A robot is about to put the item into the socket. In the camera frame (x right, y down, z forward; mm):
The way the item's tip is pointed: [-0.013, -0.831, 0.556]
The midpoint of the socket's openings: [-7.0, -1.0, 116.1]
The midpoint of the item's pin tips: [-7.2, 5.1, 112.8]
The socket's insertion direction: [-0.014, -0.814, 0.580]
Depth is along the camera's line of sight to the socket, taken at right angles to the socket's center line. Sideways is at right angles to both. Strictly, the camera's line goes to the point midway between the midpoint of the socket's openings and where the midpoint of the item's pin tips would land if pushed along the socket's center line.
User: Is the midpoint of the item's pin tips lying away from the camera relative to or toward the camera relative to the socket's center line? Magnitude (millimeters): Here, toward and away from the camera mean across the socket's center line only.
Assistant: 0.8 mm away
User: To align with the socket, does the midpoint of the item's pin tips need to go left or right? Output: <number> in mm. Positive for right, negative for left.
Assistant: 0.2
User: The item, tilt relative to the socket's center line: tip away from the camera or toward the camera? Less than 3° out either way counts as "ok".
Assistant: ok
